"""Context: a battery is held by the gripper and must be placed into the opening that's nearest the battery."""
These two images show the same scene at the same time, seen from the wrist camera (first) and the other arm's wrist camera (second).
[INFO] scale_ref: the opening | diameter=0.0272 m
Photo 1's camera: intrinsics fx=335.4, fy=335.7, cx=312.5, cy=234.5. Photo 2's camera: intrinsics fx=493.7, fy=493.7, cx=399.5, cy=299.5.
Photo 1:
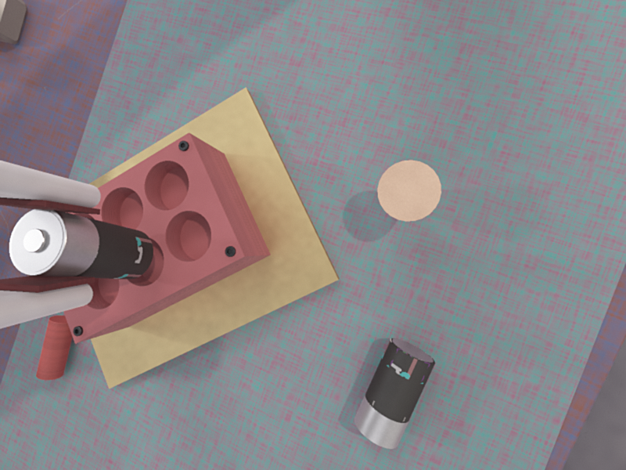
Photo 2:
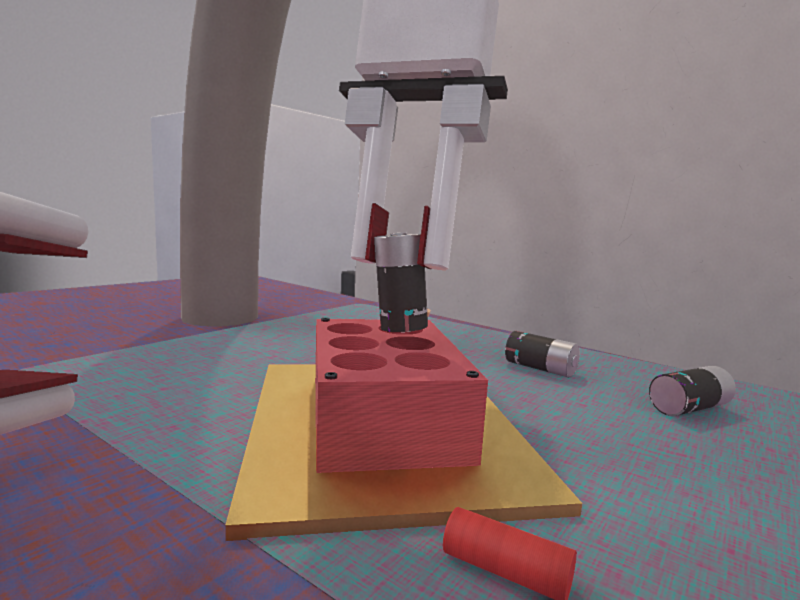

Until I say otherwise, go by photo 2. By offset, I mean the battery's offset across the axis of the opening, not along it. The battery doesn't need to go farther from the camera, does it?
No, it doesn't.
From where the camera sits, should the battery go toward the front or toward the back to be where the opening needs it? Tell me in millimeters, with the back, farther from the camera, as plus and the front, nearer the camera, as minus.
-1.3 mm
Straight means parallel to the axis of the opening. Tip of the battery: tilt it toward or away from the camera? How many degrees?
Away, 2°
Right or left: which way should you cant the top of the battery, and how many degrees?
Right, 7 degrees
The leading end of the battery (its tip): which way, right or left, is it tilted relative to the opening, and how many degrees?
Right, 7°
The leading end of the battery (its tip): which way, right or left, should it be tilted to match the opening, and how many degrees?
Left, 7°
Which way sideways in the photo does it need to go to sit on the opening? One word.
right
